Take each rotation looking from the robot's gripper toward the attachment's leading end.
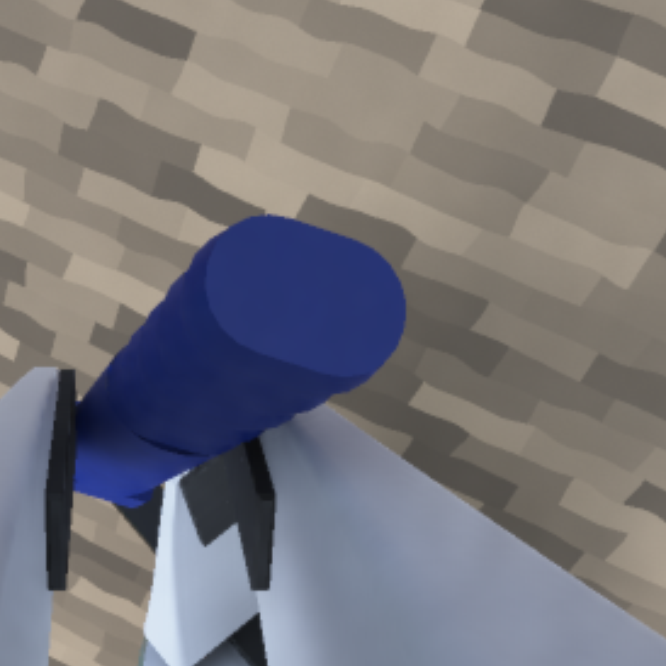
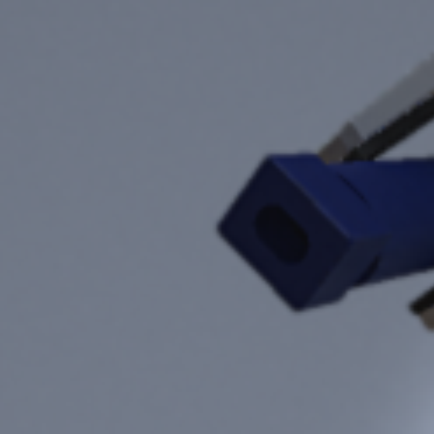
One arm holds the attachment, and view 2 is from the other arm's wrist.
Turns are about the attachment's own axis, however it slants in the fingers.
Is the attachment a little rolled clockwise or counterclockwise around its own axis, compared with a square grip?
clockwise
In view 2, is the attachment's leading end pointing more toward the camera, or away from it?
toward
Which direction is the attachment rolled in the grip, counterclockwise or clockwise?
clockwise
